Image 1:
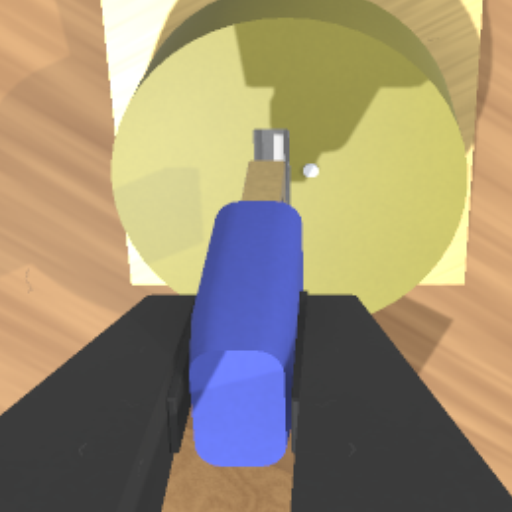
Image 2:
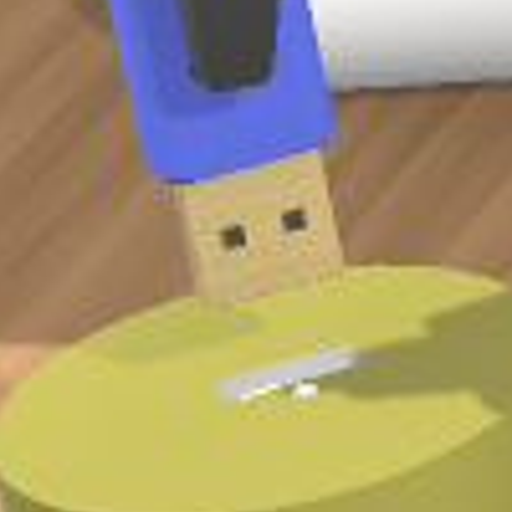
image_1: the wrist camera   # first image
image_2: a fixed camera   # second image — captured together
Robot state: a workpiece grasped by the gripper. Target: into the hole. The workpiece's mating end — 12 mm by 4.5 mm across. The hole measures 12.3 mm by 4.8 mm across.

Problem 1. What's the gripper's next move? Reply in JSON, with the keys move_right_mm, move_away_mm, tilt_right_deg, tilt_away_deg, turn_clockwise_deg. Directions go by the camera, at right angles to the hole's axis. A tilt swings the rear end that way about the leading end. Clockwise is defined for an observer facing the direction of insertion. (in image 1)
{"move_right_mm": -0.1, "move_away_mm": 0.0, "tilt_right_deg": 0, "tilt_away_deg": 0, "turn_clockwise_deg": 0}

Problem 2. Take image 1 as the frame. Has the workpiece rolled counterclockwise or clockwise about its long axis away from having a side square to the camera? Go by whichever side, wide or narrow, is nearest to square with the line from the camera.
counterclockwise
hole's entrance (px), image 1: (272,169)
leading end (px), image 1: (268,201)
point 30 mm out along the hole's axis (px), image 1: (251,314)
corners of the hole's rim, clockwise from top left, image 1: (252,128), (289,128), (291,208), (256,208)
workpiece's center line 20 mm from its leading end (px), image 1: (254,302)
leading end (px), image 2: (271,283)
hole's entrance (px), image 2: (291,370)
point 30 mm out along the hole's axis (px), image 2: (216,35)
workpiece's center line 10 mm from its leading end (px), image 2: (246,171)
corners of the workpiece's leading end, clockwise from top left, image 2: (196,293), (333,254), (346,272), (209,311)
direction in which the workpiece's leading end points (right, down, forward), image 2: [0.17, 0.82, 0.54]
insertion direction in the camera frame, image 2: [0.17, 0.82, 0.54]
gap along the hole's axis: 8 mm
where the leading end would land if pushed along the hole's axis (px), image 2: (291,371)
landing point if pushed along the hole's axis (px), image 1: (272,169)

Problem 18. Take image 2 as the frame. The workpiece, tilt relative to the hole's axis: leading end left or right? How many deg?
0 degrees

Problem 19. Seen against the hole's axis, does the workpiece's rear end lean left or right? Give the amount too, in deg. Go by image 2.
0 degrees

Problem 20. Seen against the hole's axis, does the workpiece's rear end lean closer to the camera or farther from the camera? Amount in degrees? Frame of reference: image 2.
0 degrees
